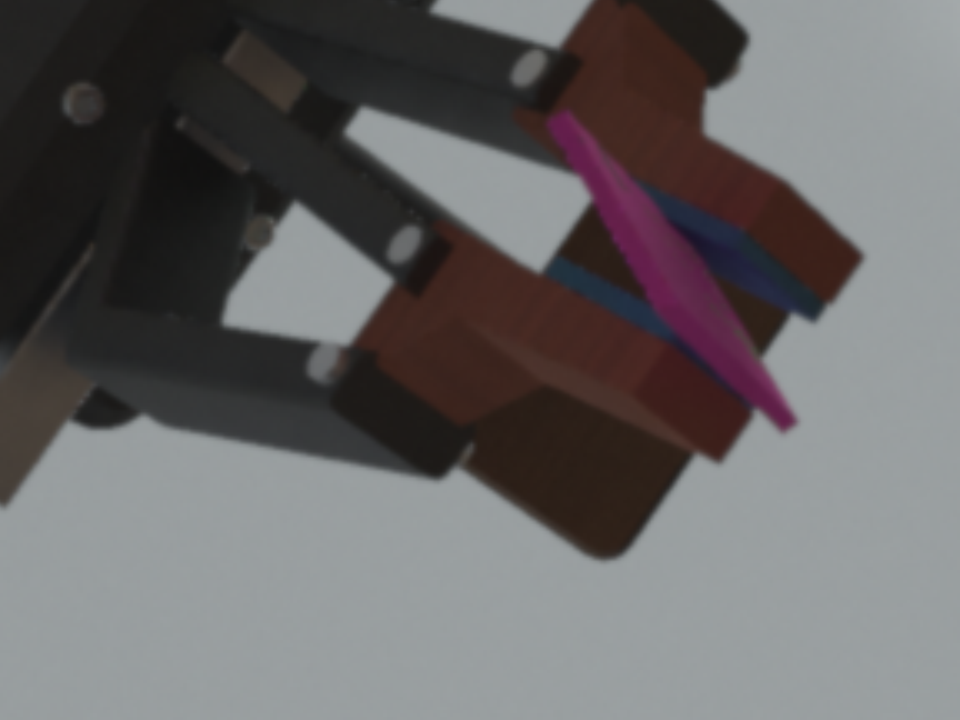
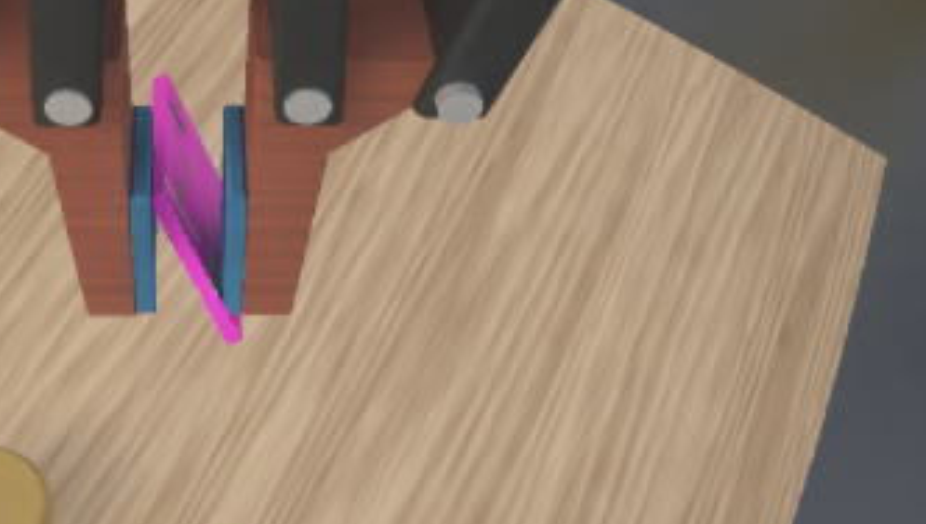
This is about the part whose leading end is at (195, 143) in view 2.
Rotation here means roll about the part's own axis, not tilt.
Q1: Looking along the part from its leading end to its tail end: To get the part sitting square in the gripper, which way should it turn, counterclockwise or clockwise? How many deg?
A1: 24° counterclockwise
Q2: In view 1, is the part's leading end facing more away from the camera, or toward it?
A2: Toward
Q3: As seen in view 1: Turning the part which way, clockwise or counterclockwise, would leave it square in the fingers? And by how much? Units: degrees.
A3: 24° counterclockwise
